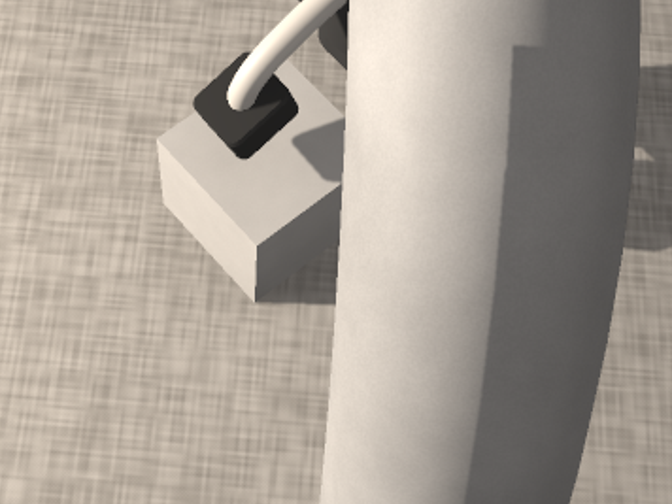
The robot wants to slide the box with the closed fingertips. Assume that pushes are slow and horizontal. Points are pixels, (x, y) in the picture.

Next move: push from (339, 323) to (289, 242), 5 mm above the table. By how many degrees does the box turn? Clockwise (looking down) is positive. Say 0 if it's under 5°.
0

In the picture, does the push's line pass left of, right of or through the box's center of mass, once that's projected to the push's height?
Through it

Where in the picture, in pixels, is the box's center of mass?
(267, 179)

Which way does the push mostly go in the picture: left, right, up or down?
up
